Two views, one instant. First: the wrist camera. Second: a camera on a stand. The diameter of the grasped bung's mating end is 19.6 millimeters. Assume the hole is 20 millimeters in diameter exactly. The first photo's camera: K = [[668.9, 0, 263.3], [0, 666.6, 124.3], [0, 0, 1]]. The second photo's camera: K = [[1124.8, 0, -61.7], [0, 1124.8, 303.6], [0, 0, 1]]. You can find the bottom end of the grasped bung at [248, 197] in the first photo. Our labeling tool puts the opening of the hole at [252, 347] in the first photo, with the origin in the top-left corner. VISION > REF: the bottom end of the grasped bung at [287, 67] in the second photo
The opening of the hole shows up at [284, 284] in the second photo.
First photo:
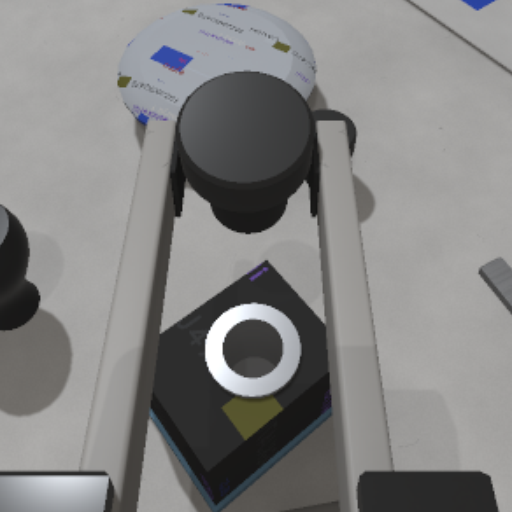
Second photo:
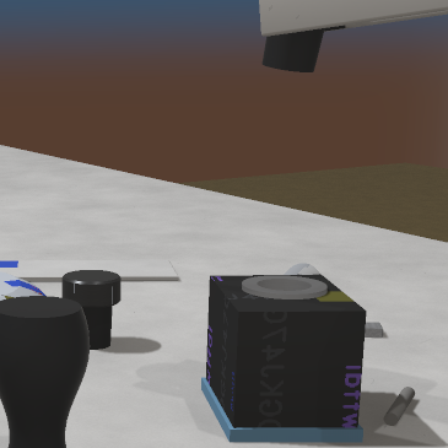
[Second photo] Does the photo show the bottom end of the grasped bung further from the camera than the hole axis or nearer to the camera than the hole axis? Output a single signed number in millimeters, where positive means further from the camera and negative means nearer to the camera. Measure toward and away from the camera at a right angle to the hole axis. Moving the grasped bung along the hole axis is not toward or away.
1.4
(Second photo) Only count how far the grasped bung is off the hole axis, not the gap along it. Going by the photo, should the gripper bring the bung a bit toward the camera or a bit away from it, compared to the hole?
A bit toward the camera, 1.4 mm.
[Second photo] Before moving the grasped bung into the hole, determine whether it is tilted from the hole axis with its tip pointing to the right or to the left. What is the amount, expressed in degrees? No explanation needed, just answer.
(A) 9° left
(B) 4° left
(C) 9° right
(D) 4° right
A
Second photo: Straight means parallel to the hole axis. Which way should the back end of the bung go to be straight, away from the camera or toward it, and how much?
Away from the camera, 4 degrees.
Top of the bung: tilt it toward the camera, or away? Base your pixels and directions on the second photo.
Away
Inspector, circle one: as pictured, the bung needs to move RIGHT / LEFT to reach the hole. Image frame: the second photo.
Right
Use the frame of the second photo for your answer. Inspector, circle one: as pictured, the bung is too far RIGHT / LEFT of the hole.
Left
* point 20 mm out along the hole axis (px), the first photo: [252, 321]
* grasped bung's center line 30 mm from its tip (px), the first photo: [245, 133]
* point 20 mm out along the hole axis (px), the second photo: [286, 232]
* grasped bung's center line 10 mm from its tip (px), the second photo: [293, 39]
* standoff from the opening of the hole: 80.9 mm
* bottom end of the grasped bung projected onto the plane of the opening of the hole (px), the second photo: [276, 283]
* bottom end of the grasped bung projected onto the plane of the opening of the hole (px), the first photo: [253, 338]
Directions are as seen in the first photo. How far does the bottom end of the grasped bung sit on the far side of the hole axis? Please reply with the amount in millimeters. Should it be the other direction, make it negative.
3.1
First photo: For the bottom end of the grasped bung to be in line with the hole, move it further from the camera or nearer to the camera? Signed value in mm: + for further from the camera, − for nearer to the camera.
-3.1
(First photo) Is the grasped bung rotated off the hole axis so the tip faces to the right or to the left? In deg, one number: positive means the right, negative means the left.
1
